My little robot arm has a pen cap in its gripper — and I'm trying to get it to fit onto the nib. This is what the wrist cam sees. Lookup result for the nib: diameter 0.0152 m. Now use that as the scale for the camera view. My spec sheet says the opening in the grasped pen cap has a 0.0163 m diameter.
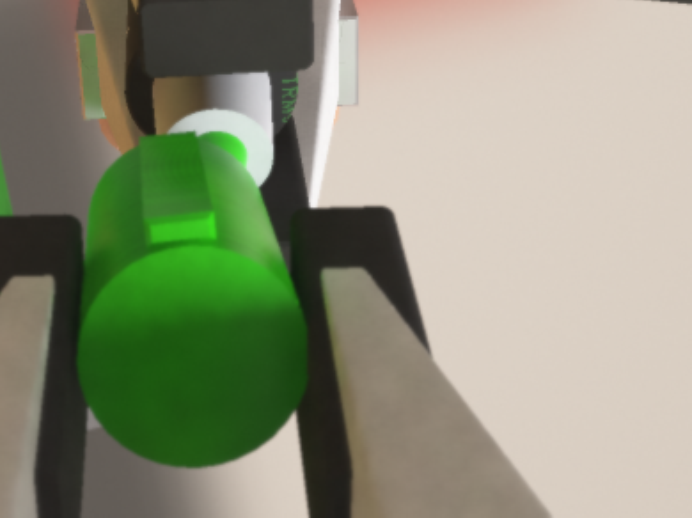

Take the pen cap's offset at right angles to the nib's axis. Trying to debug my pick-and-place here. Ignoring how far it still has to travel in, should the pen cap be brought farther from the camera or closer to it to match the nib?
Farther

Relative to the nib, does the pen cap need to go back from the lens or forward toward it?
Back from the lens, 1.2 mm.

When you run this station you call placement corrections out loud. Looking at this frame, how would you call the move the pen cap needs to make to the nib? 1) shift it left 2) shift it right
2

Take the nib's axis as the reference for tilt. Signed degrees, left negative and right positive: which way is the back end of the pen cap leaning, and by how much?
+2°

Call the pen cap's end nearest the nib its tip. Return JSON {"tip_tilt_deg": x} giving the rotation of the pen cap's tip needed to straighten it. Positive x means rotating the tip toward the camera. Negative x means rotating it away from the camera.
{"tip_tilt_deg": 20}

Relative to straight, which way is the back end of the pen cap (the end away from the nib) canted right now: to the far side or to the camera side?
Camera side
